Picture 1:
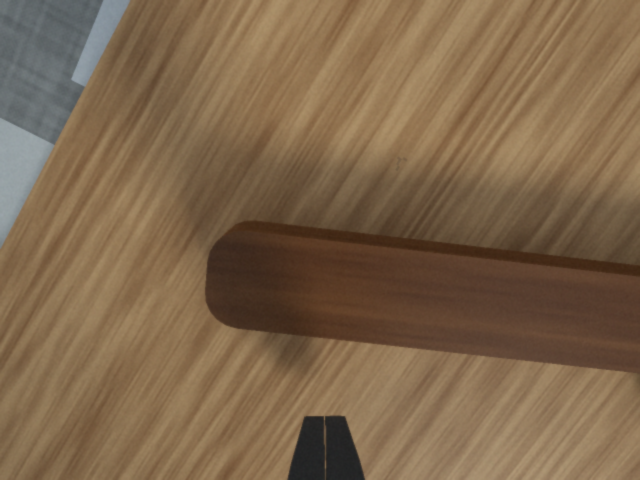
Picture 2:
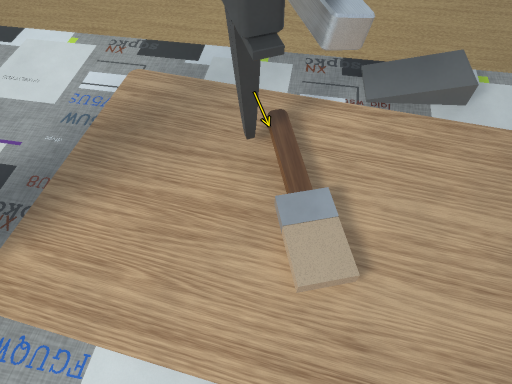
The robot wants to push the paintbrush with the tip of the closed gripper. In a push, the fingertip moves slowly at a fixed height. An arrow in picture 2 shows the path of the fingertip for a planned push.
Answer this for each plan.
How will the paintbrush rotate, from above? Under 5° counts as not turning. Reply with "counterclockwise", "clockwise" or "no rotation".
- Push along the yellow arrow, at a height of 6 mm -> no rotation
